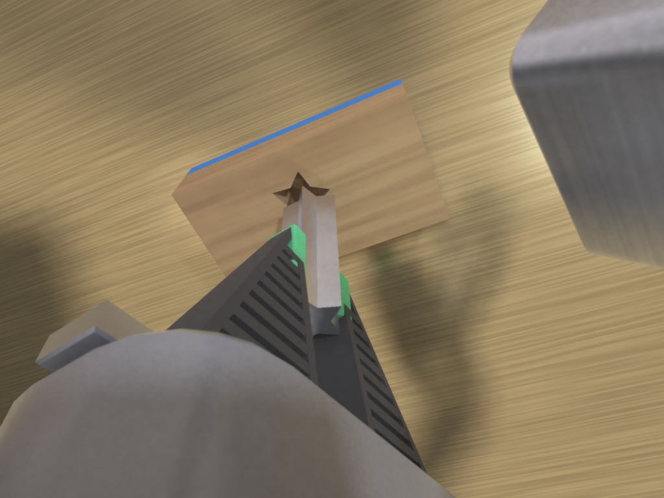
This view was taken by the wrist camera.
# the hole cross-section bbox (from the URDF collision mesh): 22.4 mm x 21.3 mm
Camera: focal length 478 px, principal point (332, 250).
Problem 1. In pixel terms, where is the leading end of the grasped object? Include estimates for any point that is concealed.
(311, 208)
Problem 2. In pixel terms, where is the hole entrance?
(302, 199)
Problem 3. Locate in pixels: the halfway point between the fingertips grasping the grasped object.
(309, 261)
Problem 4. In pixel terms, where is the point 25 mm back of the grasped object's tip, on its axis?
(311, 251)
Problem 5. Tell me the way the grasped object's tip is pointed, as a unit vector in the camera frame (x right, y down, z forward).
[-0.03, -0.64, 0.76]
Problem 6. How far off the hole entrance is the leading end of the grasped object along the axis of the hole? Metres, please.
0.0068 m
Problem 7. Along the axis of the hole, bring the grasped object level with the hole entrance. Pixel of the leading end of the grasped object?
(312, 200)
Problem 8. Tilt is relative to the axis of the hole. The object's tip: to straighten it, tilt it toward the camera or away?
Away, by 8°.
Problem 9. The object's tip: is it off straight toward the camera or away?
Toward, by 8°.
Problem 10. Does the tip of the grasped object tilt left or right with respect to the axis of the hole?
Left
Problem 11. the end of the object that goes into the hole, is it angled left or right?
left
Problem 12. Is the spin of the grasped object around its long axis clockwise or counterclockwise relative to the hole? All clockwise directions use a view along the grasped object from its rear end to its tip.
Counterclockwise
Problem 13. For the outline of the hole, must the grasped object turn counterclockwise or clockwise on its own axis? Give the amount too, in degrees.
11 degrees clockwise
